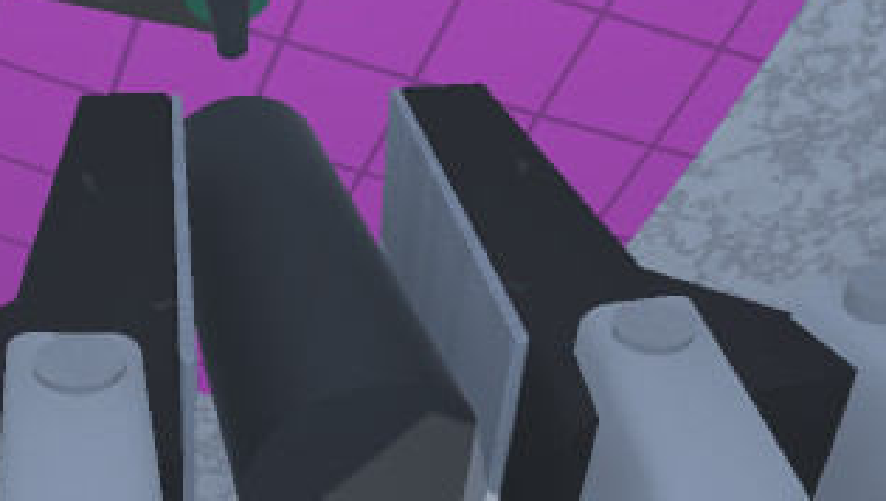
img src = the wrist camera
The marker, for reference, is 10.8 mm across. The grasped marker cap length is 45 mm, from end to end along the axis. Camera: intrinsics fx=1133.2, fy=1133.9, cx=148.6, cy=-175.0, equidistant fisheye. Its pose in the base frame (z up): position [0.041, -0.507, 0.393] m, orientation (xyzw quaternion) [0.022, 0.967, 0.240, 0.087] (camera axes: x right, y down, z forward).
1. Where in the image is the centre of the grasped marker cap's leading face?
x=240, y=168
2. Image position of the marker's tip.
x=232, y=49
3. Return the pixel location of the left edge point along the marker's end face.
x=217, y=50
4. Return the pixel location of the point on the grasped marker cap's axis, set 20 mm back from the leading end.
x=282, y=275
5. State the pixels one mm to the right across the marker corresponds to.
9.5
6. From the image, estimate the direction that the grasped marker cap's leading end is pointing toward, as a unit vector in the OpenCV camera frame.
[-0.10, -0.16, 0.98]
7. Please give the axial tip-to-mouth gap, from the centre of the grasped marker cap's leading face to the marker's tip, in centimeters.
1.49
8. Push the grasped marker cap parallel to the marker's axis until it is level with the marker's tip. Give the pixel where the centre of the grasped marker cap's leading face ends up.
x=232, y=60
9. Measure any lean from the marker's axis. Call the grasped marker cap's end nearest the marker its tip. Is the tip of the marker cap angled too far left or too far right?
Too far left
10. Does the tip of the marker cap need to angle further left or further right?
Further right
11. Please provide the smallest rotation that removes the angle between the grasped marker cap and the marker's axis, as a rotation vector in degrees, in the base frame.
[-23, 8, -4]
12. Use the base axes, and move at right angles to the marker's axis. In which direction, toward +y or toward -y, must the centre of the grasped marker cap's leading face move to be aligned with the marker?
-y
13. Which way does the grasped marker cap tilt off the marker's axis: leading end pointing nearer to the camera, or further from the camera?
further
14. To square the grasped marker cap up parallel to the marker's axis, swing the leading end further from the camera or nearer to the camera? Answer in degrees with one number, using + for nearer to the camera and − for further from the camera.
23
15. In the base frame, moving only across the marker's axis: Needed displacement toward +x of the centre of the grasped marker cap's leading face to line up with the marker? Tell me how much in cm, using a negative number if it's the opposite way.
-0.01
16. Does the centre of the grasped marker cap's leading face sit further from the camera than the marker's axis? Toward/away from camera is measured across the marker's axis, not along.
yes
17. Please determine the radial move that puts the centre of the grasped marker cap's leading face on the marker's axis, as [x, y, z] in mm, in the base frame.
[-0.1, -1.6, 0.2]
